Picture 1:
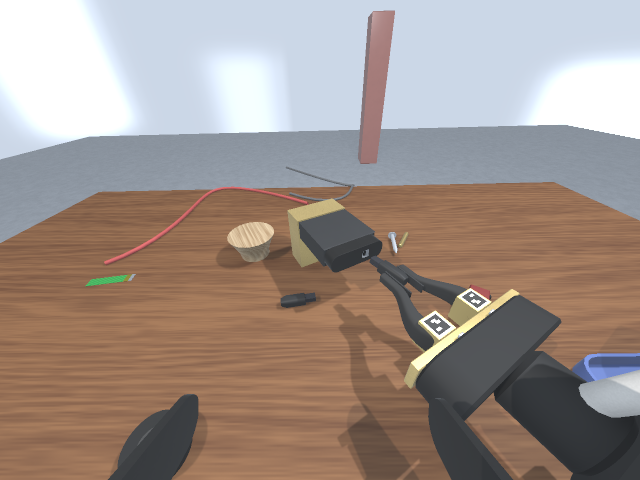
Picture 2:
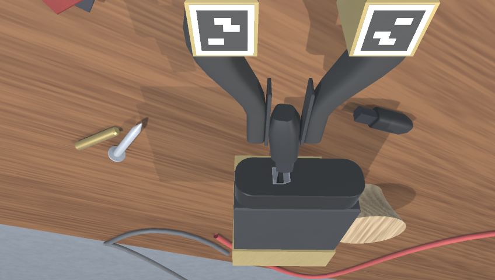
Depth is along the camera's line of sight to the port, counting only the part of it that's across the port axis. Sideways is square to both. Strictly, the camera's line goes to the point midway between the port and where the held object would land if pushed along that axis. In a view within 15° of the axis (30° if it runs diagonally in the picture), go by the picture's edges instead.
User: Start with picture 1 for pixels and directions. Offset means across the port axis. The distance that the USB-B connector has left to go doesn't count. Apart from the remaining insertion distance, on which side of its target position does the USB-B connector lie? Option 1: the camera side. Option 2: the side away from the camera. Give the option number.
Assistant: 1
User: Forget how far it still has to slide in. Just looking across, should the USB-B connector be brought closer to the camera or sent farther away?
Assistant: farther away
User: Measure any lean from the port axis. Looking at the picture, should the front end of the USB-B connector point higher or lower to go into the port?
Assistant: higher
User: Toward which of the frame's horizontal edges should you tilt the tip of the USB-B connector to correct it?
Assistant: Toward the top edge
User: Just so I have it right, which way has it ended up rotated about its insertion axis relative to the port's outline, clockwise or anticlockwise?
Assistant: Clockwise
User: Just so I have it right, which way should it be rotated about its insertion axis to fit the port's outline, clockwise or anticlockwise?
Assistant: Anticlockwise
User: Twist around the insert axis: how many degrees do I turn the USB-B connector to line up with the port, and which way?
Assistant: 14°, counterclockwise
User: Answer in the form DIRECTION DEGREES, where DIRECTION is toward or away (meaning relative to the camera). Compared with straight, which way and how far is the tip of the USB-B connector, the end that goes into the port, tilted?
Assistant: toward 4
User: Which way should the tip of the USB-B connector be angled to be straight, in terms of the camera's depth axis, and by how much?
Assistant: Away from the camera, 4°
